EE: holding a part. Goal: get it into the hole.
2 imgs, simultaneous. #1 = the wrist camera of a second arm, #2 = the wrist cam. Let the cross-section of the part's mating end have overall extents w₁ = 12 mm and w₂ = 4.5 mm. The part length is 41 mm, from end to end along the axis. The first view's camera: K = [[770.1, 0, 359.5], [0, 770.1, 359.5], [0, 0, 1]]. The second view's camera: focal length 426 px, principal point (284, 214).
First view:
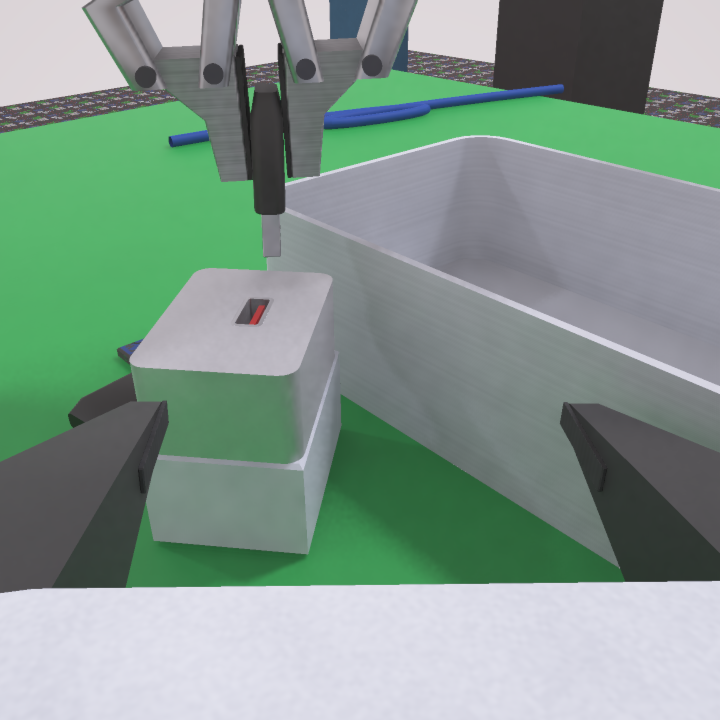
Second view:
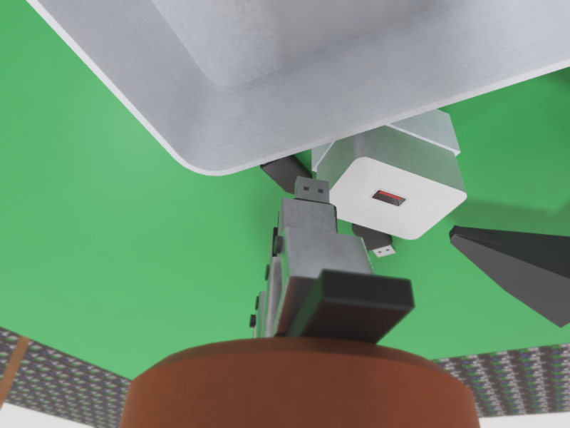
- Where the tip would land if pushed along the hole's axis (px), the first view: (272, 256)
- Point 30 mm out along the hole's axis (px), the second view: (398, 265)
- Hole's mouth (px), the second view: (388, 198)
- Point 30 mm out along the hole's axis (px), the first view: (241, 182)
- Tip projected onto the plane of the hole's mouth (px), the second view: (312, 178)
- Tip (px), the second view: (312, 182)

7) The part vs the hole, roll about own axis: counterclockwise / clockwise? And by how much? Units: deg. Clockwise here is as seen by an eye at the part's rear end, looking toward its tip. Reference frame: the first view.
Counterclockwise, 12°

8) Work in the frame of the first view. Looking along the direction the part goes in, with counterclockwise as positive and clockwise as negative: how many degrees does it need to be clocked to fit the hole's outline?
-12°

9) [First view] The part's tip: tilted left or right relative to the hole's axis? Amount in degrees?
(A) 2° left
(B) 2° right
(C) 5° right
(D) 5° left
A
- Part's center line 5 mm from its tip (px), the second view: (311, 192)
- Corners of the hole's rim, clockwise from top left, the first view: (248, 298), (270, 299), (257, 325), (234, 323)
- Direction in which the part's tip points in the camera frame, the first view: [-0.02, 0.87, 0.49]
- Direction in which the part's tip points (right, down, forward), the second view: [0.05, -0.77, 0.64]

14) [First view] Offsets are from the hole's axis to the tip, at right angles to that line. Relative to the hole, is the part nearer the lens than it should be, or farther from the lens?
Farther

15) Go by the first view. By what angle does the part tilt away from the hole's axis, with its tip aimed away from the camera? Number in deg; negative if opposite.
-1
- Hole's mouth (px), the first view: (252, 311)
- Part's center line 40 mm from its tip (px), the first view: (265, 89)
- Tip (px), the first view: (272, 248)

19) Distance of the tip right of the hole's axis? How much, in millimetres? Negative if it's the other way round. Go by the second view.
-28

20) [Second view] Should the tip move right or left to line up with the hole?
Right
